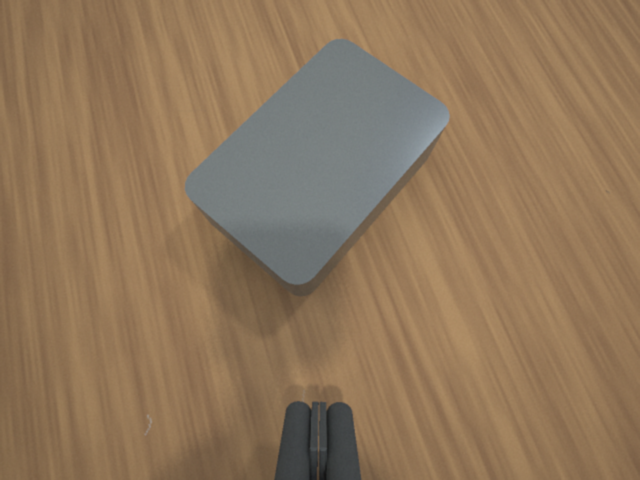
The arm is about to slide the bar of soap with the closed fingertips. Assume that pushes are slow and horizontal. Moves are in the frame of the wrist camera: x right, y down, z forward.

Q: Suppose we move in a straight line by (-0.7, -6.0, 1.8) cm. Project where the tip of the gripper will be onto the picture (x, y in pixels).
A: (297, 213)

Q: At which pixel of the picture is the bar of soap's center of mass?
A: (321, 165)

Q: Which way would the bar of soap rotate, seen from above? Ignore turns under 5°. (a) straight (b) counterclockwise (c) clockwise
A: c

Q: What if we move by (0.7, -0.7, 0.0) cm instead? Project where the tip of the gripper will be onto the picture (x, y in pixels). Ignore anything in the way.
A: (346, 410)

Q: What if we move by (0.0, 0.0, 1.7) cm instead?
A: (318, 407)

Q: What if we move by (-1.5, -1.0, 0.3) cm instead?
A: (264, 392)
